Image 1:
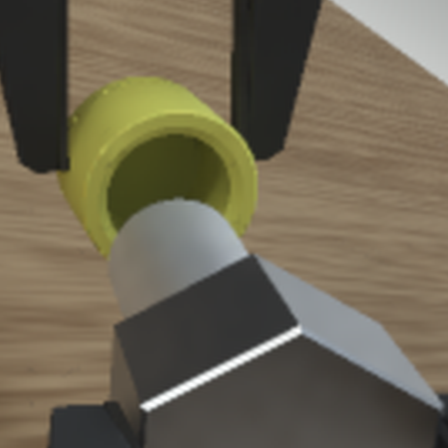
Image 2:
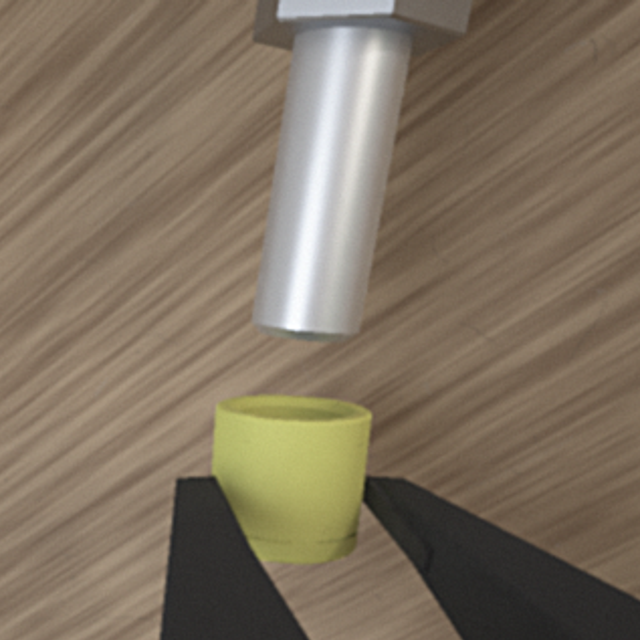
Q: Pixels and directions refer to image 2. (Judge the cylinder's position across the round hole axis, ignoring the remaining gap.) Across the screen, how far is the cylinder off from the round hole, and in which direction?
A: 0.6 mm to the right

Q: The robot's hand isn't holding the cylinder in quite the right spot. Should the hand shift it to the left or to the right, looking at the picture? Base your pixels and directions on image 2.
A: It should shift it to the left.

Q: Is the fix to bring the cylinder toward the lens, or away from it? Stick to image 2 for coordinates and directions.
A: Toward the lens, 5.7 mm.

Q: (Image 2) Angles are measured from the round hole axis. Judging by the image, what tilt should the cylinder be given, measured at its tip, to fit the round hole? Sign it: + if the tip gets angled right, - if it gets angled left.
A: 4.3°

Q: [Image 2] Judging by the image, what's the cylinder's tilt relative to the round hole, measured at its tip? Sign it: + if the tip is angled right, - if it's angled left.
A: -4.3°

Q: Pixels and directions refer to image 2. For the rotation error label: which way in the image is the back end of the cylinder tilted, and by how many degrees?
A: Right, 4.3°
